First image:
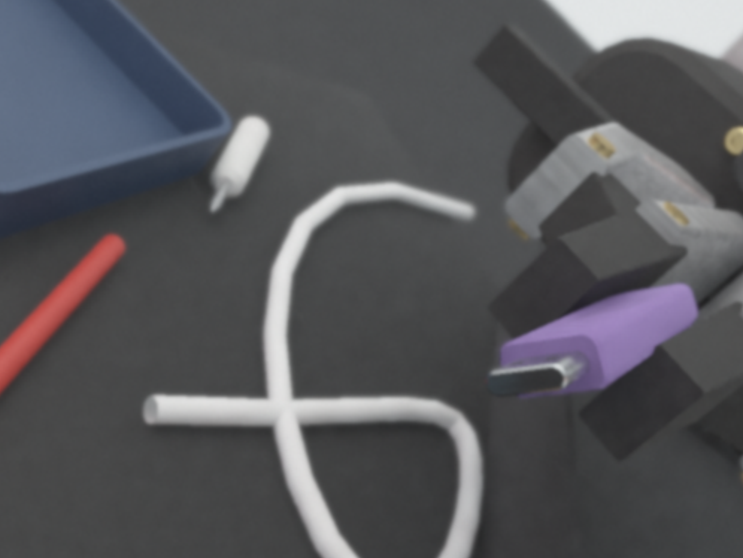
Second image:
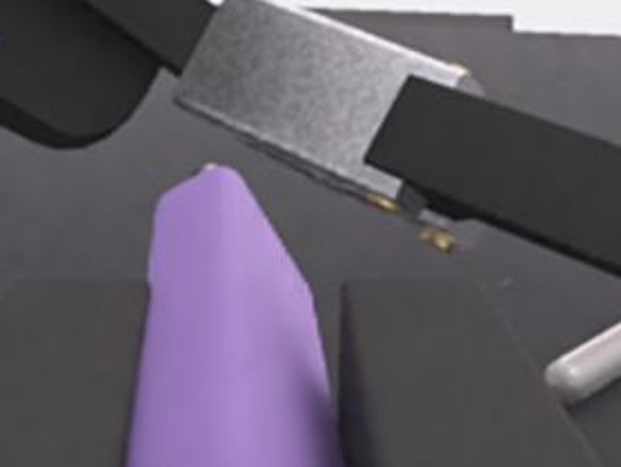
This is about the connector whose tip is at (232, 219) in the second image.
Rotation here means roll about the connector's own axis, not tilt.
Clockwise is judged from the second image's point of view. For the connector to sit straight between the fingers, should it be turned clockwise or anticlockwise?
clockwise
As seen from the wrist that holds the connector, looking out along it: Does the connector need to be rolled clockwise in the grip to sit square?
yes
